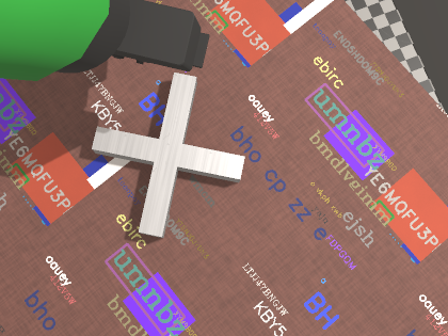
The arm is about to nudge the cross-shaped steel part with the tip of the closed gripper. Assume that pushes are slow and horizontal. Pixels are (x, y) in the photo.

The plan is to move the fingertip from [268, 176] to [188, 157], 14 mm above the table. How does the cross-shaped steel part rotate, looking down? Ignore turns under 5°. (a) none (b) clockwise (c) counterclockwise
a
